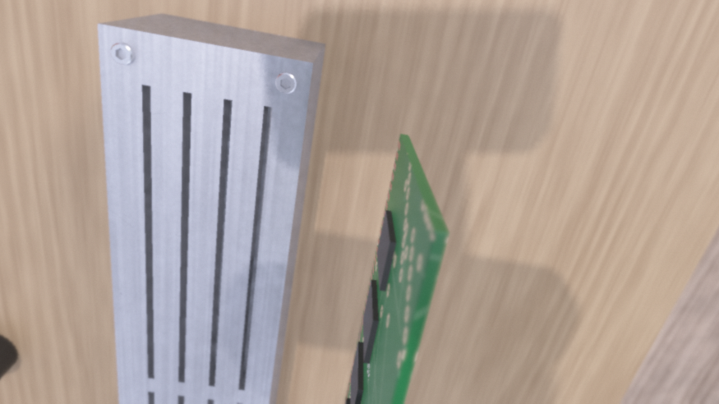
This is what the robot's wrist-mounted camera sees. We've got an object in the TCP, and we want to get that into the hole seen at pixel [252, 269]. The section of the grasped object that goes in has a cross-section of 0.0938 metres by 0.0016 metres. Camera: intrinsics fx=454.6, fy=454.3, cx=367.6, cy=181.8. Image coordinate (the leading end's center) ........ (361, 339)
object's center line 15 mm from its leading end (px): (360, 392)
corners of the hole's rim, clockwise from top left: (263, 113), (271, 115), (245, 386), (238, 385)
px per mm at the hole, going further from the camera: 3.0
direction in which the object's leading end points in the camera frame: [-0.01, -0.33, 0.94]
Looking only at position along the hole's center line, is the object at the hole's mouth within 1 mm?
no
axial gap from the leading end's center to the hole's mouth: 29.1 mm
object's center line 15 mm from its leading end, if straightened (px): (360, 396)
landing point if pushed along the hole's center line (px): (362, 264)
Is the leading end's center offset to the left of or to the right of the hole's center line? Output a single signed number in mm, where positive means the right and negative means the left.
29.4
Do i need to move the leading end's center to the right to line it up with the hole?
no
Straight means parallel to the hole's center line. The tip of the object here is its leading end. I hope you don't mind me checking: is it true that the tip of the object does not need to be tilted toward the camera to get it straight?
No
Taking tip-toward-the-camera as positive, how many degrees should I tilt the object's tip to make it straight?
4 degrees
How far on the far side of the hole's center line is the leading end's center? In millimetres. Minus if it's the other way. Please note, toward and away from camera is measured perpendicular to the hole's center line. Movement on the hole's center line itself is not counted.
-8.4
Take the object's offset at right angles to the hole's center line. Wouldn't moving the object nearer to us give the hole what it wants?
No
